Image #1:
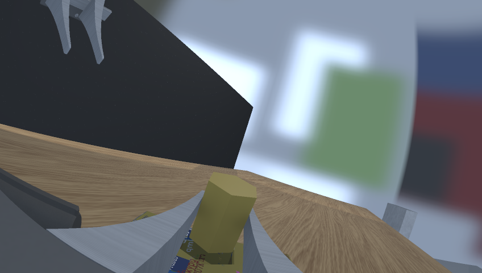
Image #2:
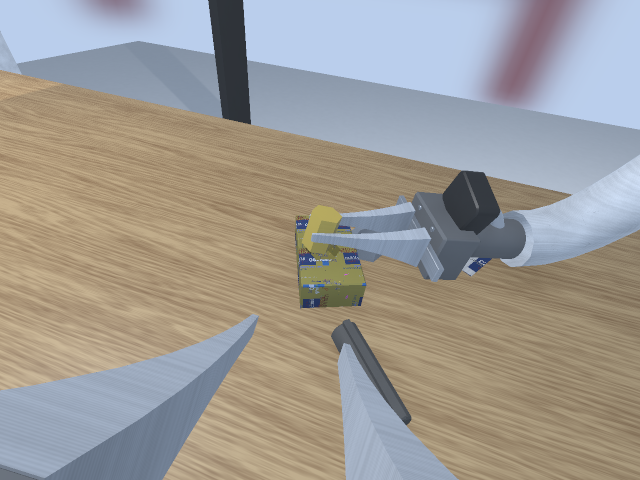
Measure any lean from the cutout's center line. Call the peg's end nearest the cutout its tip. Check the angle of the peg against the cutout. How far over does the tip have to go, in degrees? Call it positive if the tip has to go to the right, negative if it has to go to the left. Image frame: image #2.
+12°
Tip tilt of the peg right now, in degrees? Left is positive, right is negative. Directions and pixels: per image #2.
+12°
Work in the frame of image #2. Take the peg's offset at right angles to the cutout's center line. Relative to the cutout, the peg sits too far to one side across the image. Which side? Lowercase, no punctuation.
left
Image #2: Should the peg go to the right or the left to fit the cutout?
It should go to the right.
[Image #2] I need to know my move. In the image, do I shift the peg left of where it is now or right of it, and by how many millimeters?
Right of it, 7.7 mm
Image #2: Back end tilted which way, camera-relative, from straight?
Away from the camera.
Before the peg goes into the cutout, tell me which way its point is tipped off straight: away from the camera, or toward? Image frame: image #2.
Toward
